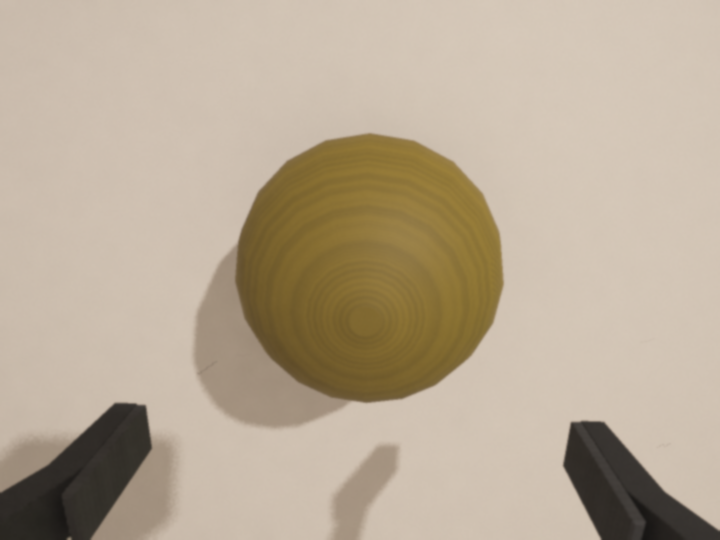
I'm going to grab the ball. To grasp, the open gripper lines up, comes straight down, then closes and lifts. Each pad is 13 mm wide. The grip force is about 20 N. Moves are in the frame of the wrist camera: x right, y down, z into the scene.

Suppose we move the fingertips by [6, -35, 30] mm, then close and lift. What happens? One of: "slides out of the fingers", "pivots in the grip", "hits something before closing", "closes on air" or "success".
success

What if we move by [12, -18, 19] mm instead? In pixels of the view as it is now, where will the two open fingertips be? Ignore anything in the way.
[224, 340] and [581, 352]

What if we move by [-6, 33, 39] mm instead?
[185, 490] and [494, 504]

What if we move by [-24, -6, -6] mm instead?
[32, 407] and [467, 424]
